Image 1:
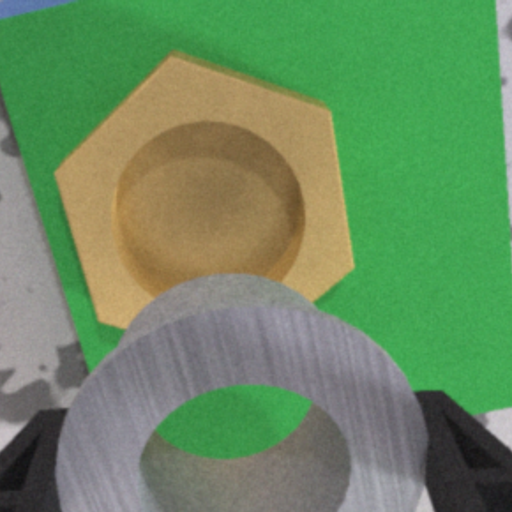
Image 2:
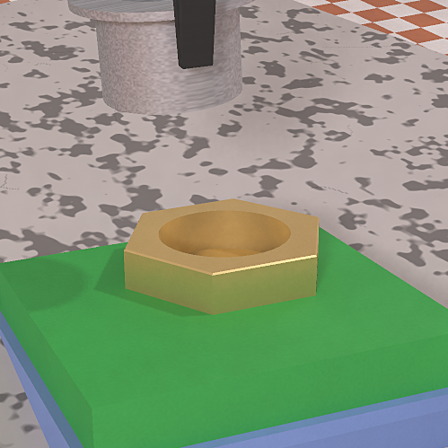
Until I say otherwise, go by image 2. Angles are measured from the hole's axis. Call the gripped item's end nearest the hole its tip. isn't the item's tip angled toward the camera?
no
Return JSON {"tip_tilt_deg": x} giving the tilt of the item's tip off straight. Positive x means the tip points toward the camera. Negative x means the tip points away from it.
{"tip_tilt_deg": -4}
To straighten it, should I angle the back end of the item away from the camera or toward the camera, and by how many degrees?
Away from the camera, 4 degrees
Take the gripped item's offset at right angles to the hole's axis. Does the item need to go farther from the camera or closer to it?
Farther from the camera, by 4.9 mm.
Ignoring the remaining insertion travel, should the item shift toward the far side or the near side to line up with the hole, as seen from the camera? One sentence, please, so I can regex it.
It should shift toward the far side.
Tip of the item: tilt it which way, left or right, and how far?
2° to the left
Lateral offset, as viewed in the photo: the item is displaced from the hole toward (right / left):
Left
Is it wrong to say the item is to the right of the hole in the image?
Yes
